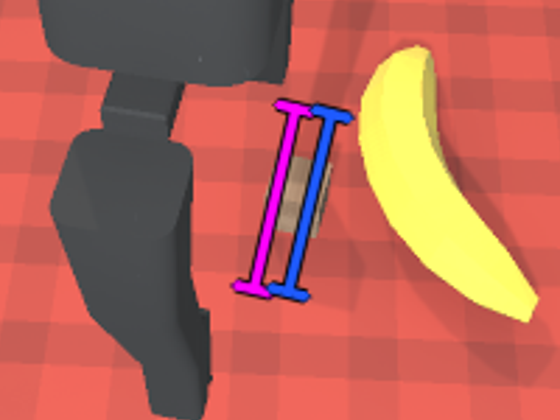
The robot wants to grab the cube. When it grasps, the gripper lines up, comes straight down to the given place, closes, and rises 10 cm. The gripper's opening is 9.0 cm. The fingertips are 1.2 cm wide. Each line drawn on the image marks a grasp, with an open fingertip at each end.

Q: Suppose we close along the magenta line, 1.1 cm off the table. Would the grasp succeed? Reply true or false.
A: true
